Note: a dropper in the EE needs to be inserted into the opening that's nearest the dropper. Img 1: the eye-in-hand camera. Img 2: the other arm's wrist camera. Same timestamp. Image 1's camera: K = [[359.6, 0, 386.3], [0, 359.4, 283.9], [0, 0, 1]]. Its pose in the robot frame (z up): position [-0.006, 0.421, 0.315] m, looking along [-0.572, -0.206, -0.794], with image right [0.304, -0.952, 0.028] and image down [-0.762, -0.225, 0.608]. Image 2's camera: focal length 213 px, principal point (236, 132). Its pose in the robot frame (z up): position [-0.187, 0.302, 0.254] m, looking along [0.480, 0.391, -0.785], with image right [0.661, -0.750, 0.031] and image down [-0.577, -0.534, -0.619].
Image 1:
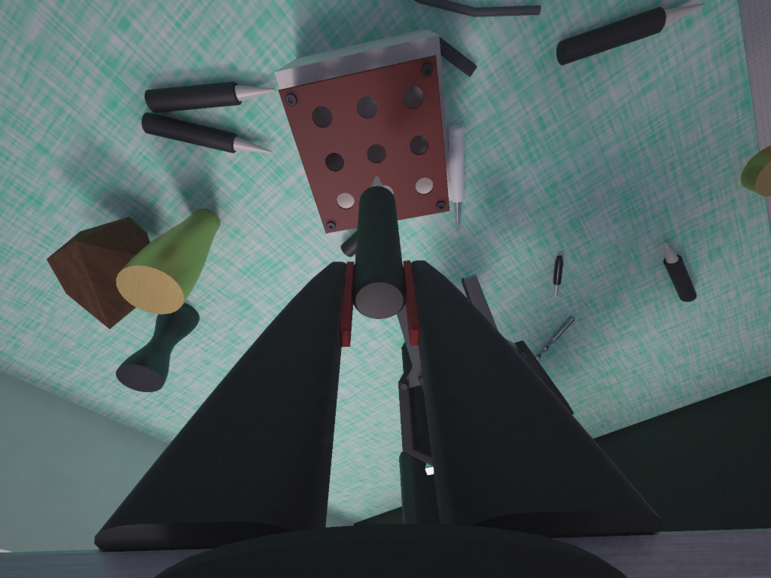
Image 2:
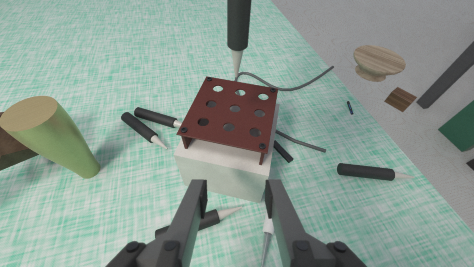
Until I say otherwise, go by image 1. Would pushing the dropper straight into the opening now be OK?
Yes. It's lined up and straight, so push it straight in.
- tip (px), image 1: (376, 178)
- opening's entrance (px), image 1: (376, 153)
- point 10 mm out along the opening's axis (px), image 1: (376, 159)
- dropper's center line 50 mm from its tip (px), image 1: (377, 226)
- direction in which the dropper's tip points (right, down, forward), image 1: [-0.03, -0.61, 0.79]
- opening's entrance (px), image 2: (235, 108)
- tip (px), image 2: (236, 76)
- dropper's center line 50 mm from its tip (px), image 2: (238, 16)
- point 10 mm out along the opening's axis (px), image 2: (235, 100)
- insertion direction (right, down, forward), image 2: [-0.03, 0.62, 0.79]
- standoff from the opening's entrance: 38.7 mm
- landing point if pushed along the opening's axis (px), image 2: (235, 108)
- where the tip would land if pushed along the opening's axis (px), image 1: (376, 153)

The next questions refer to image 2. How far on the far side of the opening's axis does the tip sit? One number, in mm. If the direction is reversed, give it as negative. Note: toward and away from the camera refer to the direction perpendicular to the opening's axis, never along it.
0.1
